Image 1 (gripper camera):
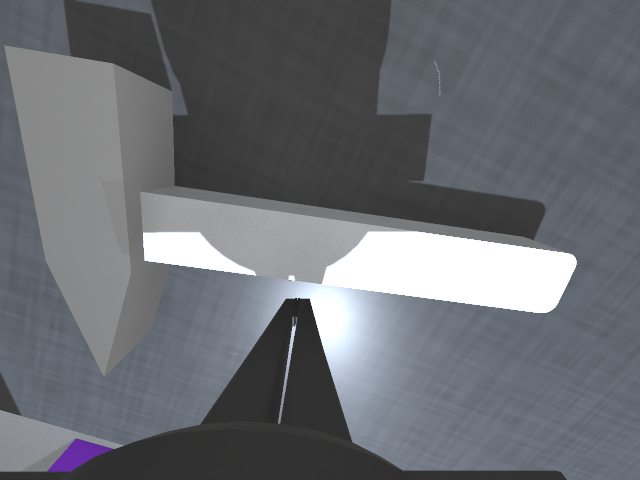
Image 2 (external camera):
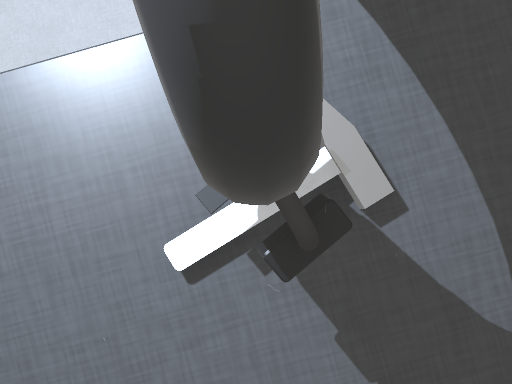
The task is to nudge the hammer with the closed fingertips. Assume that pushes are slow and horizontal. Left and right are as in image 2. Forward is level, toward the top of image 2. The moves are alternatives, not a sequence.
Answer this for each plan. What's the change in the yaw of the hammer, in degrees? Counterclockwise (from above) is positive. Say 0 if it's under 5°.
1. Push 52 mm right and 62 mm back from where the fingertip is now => 49
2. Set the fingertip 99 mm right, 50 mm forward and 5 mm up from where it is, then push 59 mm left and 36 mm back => 44
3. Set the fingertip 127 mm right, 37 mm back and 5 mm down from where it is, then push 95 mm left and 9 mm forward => -31
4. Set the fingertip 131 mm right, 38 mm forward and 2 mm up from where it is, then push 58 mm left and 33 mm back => 0
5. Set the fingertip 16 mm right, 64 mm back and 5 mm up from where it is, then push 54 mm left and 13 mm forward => -10
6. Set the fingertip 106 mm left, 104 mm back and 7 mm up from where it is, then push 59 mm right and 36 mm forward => 0
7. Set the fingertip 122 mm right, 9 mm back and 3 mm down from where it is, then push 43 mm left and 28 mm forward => 0
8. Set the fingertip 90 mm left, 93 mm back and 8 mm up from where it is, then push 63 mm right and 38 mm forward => 0
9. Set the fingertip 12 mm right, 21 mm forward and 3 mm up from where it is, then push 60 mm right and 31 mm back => 28
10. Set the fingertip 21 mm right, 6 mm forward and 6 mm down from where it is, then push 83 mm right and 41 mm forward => -47
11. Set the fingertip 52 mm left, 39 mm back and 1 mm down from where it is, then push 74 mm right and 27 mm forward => 8
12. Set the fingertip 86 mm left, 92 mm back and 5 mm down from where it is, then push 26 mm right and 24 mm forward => 0
